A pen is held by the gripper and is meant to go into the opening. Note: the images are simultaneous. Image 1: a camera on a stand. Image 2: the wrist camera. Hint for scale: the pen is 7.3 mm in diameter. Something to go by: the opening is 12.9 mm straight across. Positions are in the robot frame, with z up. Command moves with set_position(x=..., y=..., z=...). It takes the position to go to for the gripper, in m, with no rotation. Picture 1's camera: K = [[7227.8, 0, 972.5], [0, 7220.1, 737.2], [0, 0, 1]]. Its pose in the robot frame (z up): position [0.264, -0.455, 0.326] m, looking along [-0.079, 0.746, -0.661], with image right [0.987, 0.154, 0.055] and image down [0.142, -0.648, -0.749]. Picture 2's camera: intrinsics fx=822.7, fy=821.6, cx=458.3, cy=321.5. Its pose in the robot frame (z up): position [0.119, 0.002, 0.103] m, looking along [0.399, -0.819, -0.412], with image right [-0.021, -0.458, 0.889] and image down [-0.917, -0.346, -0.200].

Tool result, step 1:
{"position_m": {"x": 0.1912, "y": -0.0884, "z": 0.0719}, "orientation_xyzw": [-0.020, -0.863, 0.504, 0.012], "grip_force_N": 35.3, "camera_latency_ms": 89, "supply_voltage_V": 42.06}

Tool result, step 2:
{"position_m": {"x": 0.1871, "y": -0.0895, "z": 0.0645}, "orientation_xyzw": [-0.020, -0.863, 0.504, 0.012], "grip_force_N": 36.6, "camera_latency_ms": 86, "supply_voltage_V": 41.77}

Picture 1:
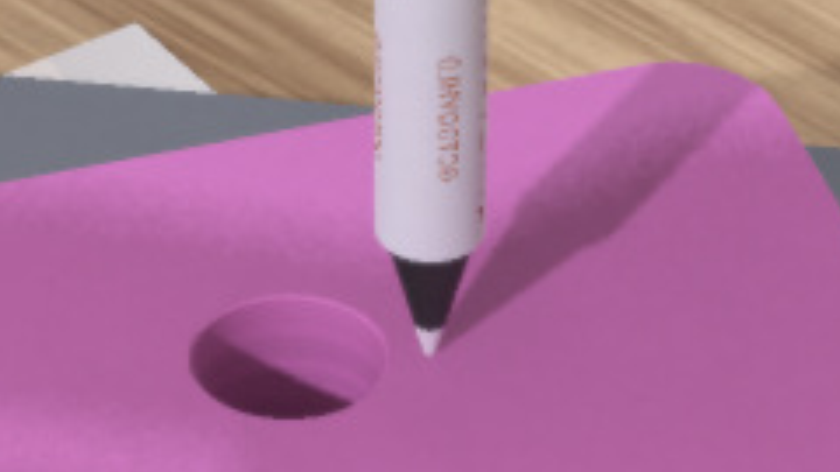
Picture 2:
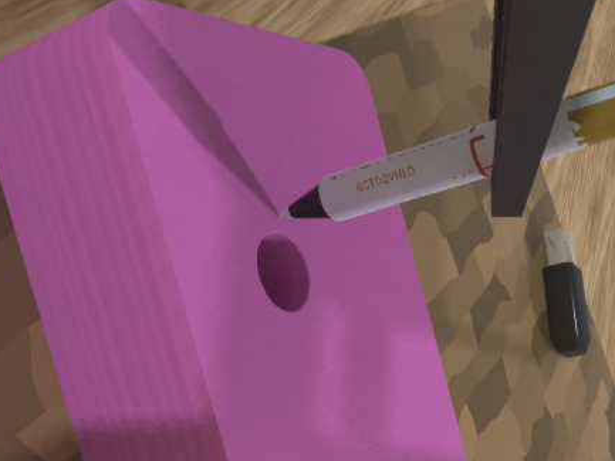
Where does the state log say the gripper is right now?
{"x": 0.1871, "y": -0.0895, "z": 0.0645}
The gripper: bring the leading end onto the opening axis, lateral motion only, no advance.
set_position(x=0.1781, y=-0.0918, z=0.0645)
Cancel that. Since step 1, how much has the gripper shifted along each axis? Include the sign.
{"x": -0.0041, "y": -0.0011, "z": -0.0074}
